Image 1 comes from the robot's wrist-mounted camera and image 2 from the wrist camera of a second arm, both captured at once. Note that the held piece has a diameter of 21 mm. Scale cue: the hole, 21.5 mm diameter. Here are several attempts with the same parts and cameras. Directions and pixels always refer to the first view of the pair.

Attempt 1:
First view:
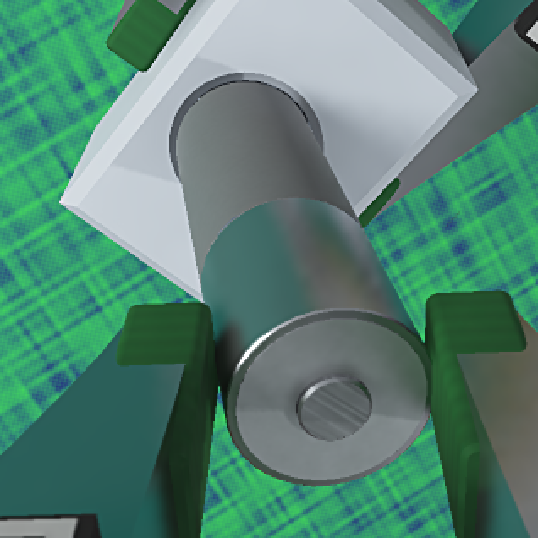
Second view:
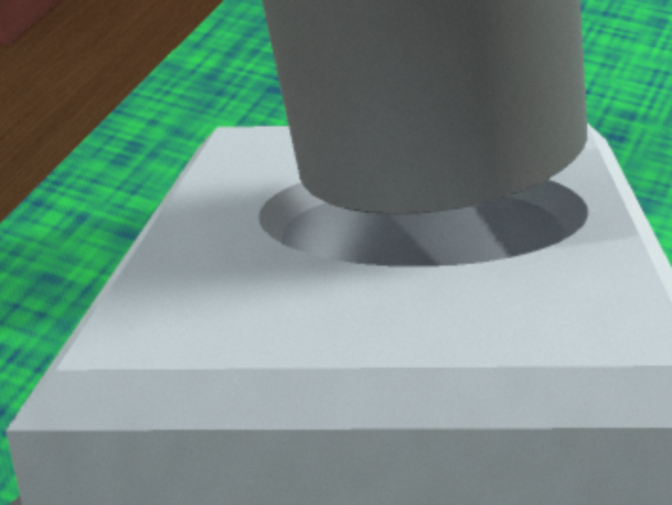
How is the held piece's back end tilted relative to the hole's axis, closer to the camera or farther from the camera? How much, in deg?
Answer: Closer, 2°
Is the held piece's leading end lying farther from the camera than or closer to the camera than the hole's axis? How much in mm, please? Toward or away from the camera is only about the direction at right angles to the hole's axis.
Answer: Closer, 1.9 mm

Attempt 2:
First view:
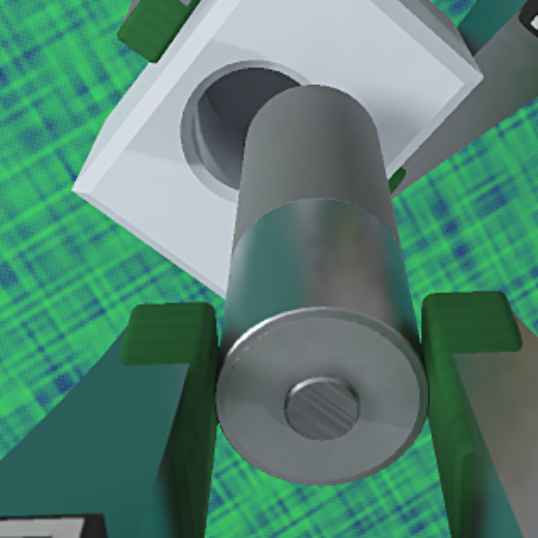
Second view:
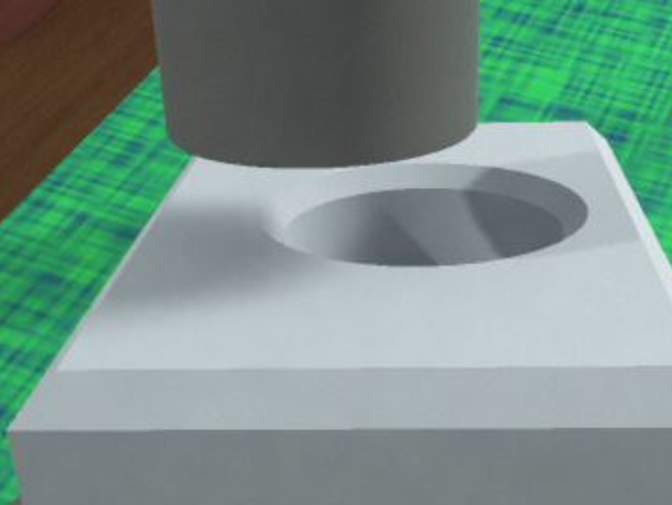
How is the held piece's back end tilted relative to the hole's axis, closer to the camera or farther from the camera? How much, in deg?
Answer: 0°
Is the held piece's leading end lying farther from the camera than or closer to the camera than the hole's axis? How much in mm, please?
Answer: Closer, 0.6 mm

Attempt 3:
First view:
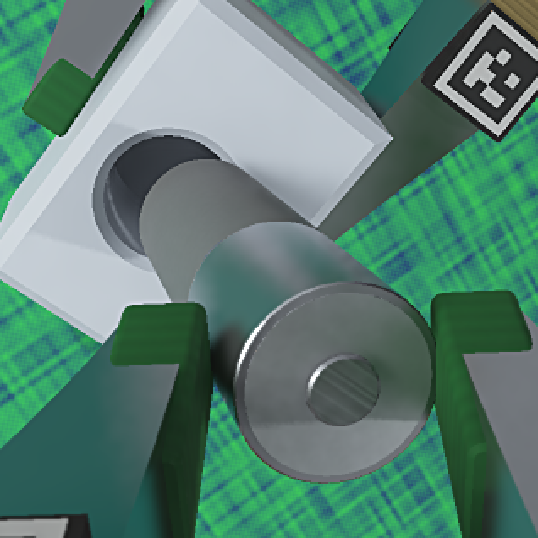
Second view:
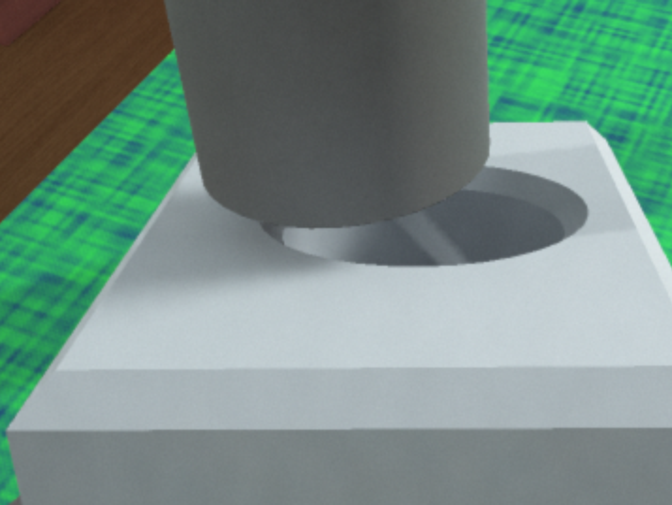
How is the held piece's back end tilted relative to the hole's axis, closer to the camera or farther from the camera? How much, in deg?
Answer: Closer, 7°
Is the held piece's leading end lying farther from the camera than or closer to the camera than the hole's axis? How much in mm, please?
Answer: Farther, 2.1 mm

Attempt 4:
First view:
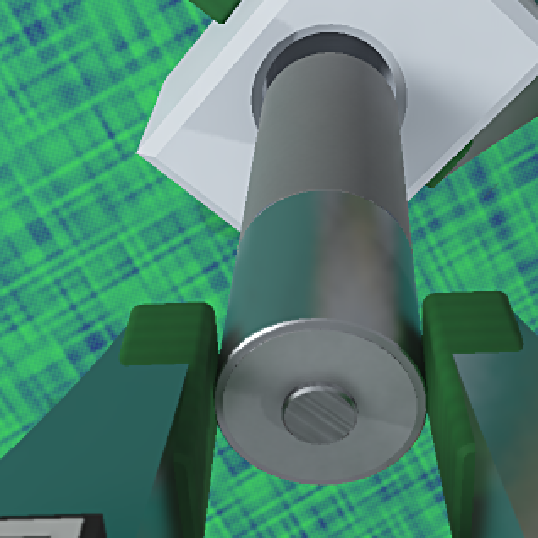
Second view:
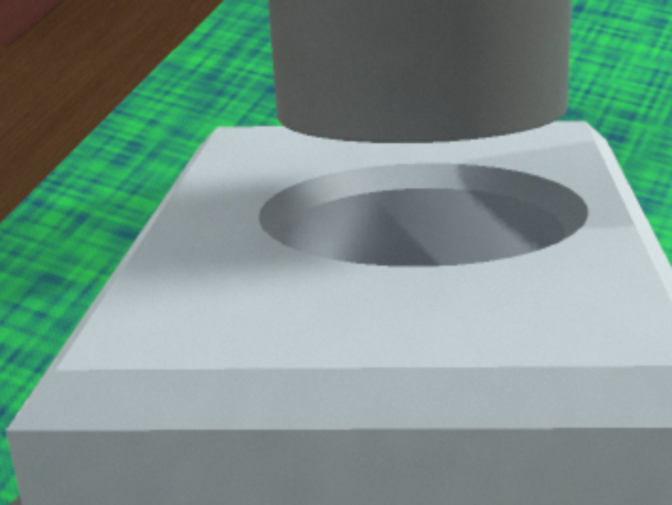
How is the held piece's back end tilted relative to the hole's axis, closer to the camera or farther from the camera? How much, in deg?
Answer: Farther, 2°
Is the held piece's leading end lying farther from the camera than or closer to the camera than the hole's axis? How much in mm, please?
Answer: 0.0 mm

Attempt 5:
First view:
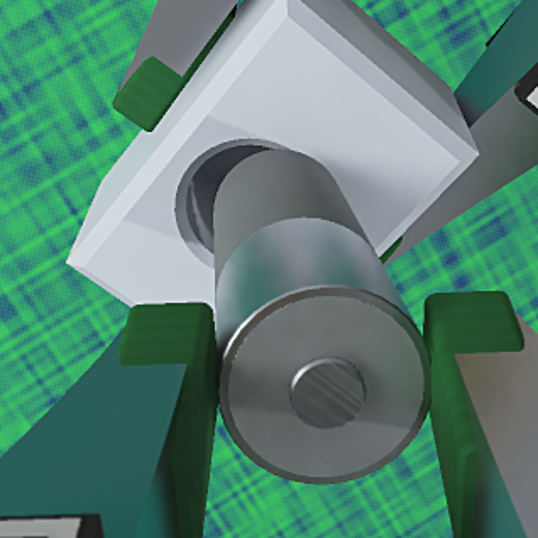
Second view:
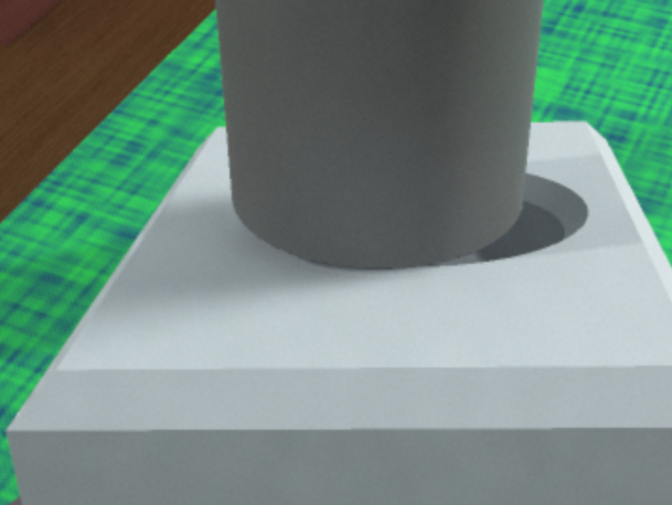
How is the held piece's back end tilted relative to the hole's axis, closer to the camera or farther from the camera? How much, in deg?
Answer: Closer, 10°
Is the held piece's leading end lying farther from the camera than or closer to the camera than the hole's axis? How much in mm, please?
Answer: Closer, 0.8 mm
